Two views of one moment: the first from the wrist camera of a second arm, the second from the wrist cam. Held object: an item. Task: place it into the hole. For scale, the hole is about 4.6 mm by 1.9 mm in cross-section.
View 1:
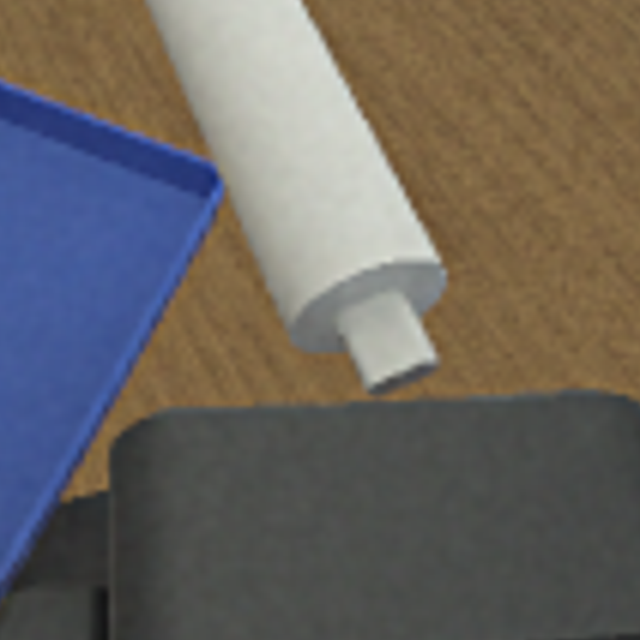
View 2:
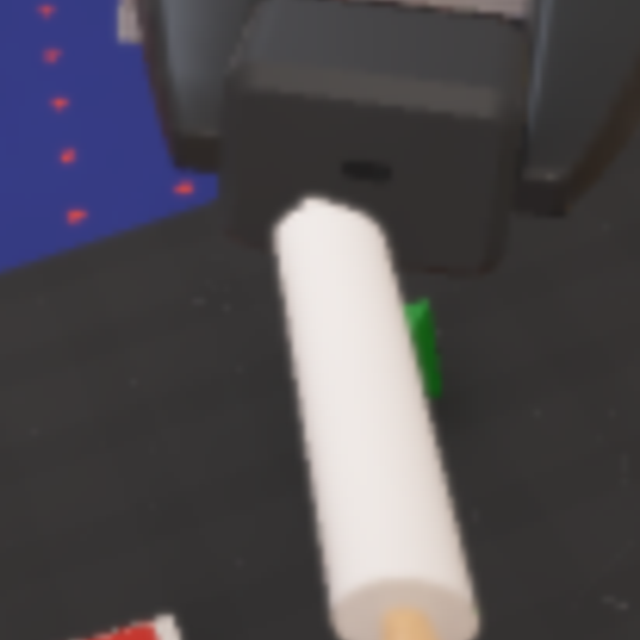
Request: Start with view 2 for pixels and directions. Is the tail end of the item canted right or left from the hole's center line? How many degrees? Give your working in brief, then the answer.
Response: Leading end at (324, 210)
50 mm back along its center line: (404, 611)
If it were straight, that would be at (215, 612)
The difference has a component of 182.5 px right
At about 15.86 px/mm, that's 182.5 / 15.86 = 11.5 mm
Its tail end leans asin(11.5 / 50) = 13° that way, so its leading end points left
So: 13° right

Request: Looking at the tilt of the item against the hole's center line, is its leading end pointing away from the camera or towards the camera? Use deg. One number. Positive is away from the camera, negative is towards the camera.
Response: 3

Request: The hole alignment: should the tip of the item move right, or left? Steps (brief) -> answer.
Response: Leading end at (324, 210), hole at (366, 171)
Gap along the axis ≈ 7.2 mm
Pushed straight in, it lands at (335, 169)
Its miss has a component of 31.1 px left
Scale that way ≈ 11.25 px/mm
Offset = 31.1 / 11.25 = 2.8 mm
So: Right
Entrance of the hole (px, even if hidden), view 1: (366, 481)
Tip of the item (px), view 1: (403, 378)
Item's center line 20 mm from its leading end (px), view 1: (289, 142)
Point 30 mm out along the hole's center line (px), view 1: (314, 110)
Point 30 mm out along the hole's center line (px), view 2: (320, 368)
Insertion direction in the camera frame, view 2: [0.21, -0.46, 0.87]
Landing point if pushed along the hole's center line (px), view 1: (420, 480)
